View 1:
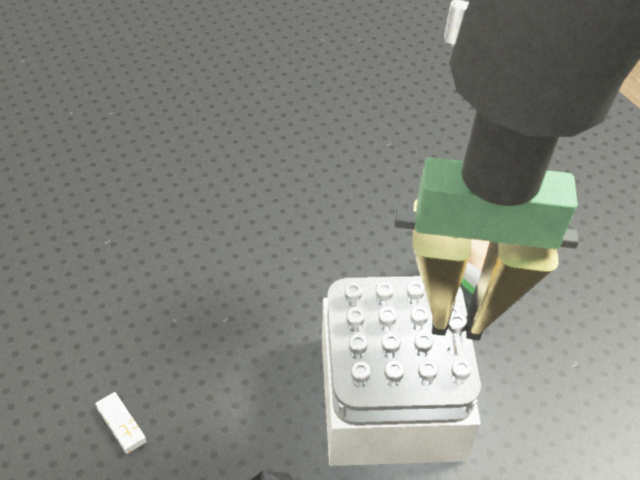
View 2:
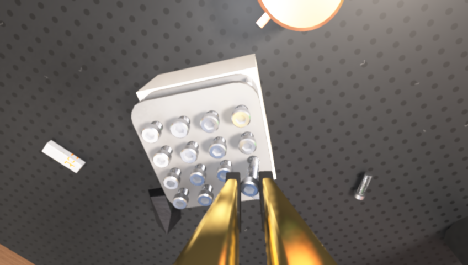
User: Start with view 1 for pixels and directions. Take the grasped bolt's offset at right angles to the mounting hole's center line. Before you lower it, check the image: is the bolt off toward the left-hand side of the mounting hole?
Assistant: No
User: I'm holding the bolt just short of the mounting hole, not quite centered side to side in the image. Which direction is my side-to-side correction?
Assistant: Leftward.
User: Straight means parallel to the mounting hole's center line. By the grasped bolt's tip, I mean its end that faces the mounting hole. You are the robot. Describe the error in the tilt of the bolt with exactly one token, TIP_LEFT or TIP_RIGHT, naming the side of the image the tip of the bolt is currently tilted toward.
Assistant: TIP_RIGHT
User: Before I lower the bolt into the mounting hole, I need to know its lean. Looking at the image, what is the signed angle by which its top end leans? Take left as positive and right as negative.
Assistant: 7°
